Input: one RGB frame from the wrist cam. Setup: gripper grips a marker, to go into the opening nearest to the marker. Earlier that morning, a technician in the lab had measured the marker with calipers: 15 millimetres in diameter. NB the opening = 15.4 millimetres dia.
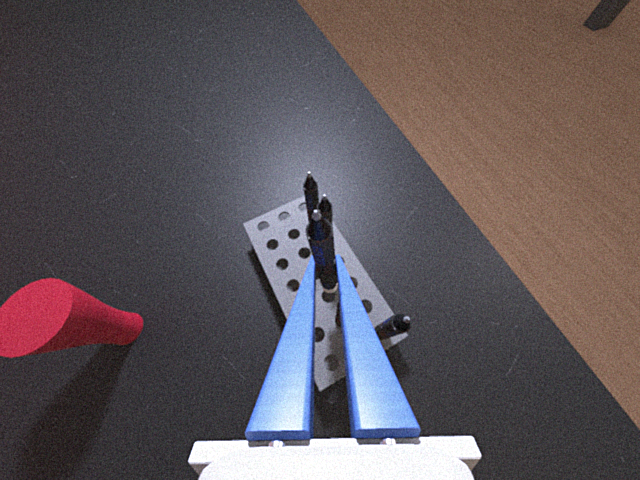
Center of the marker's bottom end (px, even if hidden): x=329, y=285
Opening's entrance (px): x=328, y=295
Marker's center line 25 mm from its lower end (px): x=328, y=277
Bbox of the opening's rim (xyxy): [321, 289, 335, 302]
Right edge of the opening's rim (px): x=335, y=295
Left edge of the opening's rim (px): x=321, y=295
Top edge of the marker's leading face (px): x=329, y=278
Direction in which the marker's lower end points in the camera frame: [0.09, 0.44, 0.90]
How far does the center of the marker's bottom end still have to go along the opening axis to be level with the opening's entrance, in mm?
Hard to tell when looking along the axis: probably 24 to 53 mm. A side view would settle it.
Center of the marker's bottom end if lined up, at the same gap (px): x=328, y=285
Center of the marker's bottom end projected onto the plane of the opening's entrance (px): x=329, y=296
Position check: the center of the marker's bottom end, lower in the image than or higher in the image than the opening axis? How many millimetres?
0 mm
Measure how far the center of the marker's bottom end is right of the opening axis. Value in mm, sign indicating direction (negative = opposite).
1
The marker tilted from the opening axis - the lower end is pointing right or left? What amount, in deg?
3° right
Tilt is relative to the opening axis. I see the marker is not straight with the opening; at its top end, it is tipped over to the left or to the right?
It is tipped to the left.
